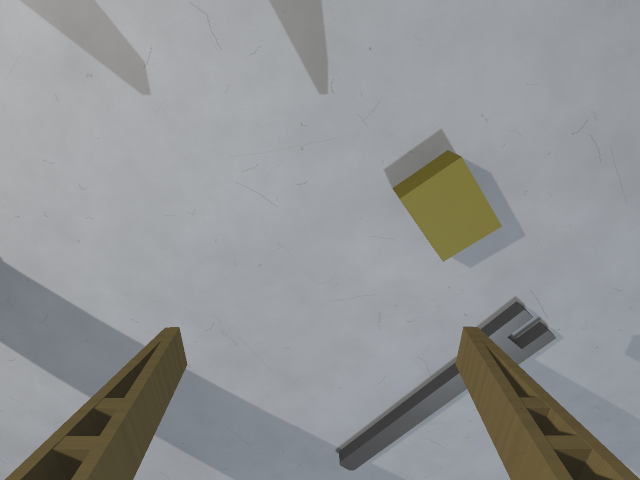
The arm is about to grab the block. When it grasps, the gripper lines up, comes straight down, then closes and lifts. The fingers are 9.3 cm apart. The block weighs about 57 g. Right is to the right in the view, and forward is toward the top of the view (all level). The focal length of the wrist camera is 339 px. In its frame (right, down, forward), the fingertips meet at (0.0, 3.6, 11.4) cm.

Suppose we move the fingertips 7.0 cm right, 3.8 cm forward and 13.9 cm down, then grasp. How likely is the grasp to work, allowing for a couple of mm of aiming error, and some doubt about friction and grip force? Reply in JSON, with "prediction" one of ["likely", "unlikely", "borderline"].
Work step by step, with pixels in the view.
Open fingertips: (356, 157) and (496, 156)
Their height above the table: 0.5 cm
Way in: clear.
The fingers overlap it by 2.0 cm from their tips.
They meet a corner or a slope.
That's too steep for friction to hold.
Answer: {"prediction": "unlikely"}

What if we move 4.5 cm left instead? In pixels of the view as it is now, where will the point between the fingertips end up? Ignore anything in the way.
(188, 346)

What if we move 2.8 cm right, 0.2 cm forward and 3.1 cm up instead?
(434, 426)

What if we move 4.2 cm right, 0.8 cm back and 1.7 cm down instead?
(429, 331)

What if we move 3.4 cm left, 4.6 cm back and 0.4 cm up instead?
(232, 447)

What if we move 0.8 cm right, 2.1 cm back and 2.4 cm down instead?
(340, 345)

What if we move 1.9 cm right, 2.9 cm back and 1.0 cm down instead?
(367, 387)

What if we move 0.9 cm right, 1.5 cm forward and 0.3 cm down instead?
(349, 304)
